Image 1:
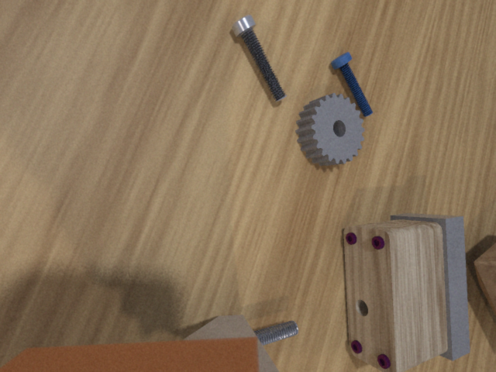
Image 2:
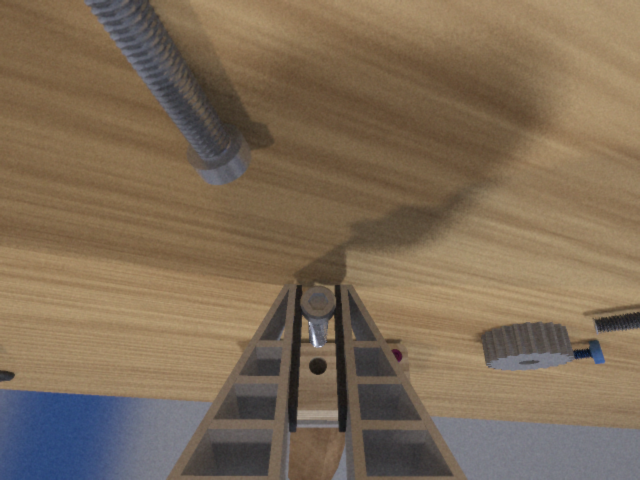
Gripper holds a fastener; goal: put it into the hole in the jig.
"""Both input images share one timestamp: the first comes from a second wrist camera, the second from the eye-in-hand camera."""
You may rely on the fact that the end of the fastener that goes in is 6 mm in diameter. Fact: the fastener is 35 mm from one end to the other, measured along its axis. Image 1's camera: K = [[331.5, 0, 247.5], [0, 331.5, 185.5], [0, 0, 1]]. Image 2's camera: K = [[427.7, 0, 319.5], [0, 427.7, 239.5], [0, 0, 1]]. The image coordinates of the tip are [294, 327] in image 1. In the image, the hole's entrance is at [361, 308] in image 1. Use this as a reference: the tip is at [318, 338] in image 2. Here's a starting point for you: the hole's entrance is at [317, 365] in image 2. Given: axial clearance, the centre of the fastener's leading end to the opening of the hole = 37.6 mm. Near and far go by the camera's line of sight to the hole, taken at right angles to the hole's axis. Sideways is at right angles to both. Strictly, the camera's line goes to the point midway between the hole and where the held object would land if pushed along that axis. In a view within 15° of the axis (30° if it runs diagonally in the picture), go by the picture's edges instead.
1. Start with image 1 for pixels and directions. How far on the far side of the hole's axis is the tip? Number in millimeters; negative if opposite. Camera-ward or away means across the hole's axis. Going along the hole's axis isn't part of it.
+0.6

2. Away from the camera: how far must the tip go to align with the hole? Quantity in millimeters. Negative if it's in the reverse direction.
-0.6

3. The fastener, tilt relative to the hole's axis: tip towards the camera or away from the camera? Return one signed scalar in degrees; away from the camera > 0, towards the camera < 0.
0

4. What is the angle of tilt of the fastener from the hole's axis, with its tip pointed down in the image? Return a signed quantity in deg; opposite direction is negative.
0
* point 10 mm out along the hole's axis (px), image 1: [345, 312]
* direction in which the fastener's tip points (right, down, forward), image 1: [0.88, -0.04, 0.47]
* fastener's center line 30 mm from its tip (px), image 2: [318, 307]
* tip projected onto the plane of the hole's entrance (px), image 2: [317, 363]
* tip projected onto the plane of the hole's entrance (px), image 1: [360, 307]
